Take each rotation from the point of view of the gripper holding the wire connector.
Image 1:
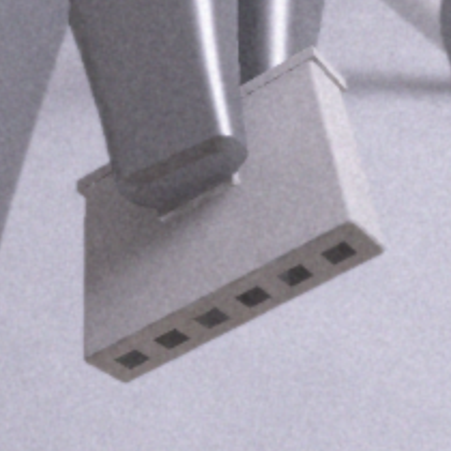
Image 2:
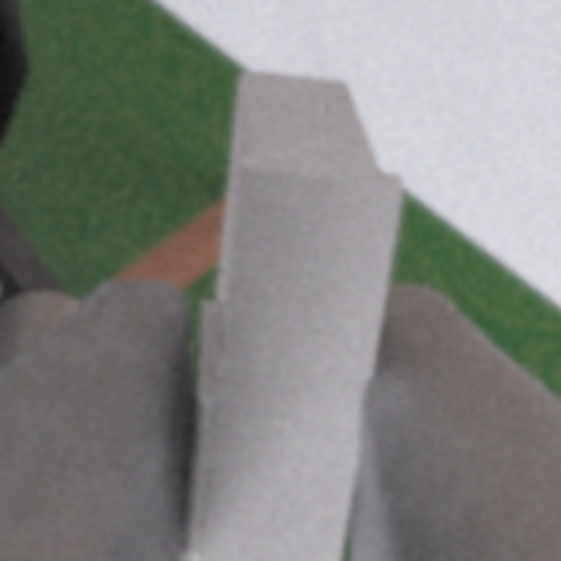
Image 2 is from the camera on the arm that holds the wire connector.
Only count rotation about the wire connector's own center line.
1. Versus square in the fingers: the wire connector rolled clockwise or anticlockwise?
Clockwise
